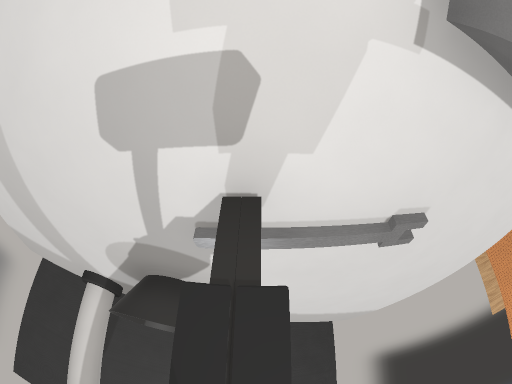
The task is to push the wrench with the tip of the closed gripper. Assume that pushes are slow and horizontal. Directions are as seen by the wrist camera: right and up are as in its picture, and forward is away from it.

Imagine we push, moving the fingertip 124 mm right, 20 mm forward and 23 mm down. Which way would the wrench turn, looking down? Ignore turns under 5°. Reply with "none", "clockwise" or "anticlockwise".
clockwise
